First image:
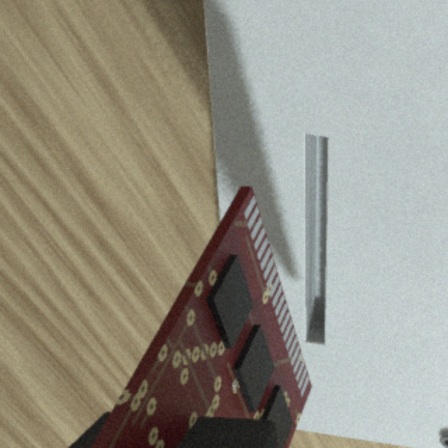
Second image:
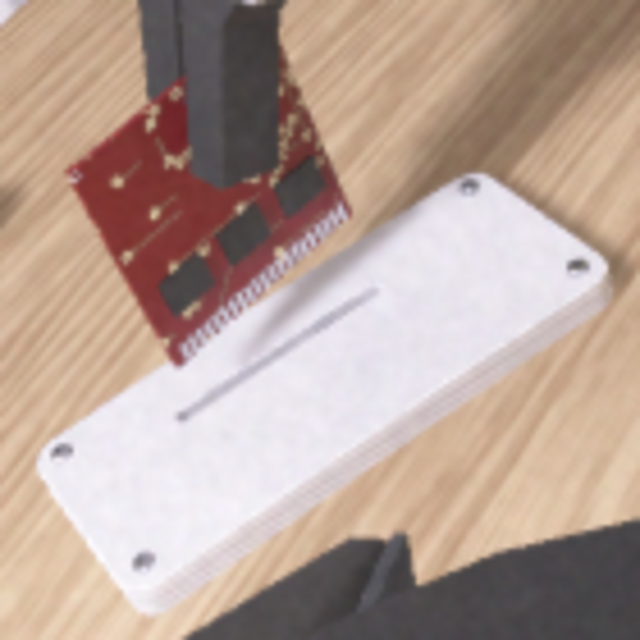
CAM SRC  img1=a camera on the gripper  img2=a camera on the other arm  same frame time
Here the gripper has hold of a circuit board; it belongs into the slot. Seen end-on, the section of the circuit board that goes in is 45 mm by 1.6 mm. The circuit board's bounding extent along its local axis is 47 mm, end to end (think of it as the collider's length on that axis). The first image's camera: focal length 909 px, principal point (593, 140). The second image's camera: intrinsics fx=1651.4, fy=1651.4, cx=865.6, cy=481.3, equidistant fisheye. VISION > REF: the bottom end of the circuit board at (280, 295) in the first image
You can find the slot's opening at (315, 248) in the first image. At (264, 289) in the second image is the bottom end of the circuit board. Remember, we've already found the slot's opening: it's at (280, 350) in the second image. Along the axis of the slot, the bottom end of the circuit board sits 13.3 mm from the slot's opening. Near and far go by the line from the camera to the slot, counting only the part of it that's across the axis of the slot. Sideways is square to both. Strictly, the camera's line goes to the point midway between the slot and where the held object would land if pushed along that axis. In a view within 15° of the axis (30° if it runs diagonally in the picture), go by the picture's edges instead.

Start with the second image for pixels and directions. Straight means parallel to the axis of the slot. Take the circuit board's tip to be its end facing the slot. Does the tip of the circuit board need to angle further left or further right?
Further left
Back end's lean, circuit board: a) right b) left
b
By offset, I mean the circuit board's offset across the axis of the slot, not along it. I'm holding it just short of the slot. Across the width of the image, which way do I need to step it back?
To the left.
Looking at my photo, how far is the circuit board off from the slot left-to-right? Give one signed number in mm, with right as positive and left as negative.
+2 mm
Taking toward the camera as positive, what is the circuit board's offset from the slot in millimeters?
-2 mm
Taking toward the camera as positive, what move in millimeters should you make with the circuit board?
2 mm
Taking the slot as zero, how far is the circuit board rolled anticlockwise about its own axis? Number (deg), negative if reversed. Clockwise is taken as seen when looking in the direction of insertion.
10
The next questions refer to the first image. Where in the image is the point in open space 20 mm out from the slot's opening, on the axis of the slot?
(274, 339)
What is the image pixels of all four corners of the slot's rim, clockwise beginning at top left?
(304, 133), (327, 137), (324, 344), (305, 341)
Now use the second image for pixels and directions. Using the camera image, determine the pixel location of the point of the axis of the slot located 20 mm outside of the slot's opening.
(247, 271)
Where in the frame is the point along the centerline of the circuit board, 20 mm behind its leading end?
(225, 208)
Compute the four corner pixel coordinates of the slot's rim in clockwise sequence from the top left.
(173, 413), (375, 281), (384, 288), (181, 423)
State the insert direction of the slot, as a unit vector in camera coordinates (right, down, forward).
[0.06, 0.65, 0.75]
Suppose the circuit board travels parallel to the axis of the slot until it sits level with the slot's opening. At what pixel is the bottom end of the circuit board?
(285, 340)
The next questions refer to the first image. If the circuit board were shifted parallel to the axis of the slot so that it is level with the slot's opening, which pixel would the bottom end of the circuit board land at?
(307, 237)
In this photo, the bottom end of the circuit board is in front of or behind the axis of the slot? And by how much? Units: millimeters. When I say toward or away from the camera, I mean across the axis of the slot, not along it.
2 mm in front
